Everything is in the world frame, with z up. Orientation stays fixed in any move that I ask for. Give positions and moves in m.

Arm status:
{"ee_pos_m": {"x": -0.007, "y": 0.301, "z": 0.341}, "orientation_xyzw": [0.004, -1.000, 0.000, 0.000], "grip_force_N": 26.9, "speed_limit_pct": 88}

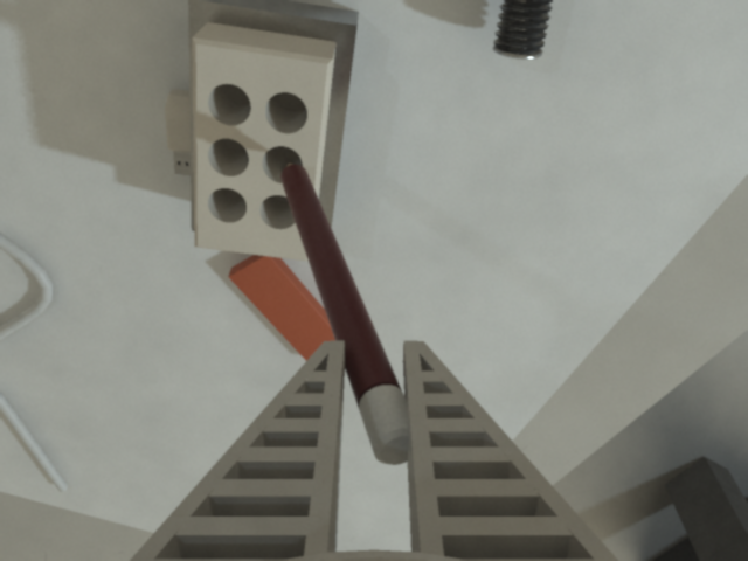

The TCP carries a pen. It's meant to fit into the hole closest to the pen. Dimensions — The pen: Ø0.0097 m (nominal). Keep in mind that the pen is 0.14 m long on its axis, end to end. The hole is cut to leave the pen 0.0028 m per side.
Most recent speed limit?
88%
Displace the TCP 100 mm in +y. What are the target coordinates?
{"x": -0.007, "y": 0.401, "z": 0.341}
